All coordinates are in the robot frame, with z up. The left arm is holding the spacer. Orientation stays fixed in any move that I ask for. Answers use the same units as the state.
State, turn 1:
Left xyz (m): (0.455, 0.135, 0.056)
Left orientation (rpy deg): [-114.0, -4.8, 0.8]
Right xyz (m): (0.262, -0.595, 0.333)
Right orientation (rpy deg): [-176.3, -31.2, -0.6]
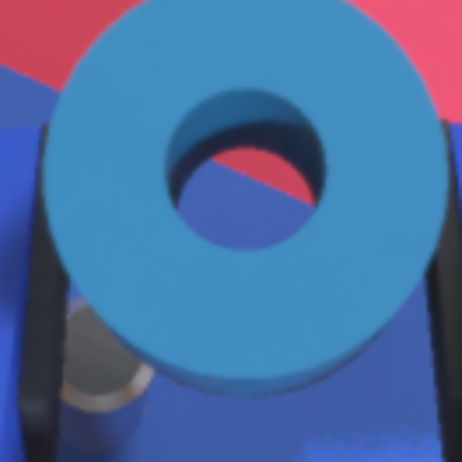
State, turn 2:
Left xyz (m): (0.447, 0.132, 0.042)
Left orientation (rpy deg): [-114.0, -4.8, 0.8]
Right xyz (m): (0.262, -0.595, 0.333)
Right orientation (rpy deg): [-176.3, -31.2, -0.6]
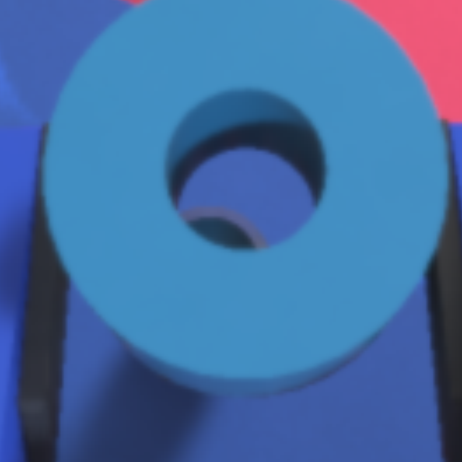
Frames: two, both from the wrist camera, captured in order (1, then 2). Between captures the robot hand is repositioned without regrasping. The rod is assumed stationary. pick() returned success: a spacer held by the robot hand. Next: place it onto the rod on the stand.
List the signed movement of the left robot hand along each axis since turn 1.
(-0.008, -0.003, -0.014)
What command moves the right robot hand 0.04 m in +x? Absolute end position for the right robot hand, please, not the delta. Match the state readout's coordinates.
(0.302, -0.595, 0.333)
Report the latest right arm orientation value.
[-176.3, -31.2, -0.6]
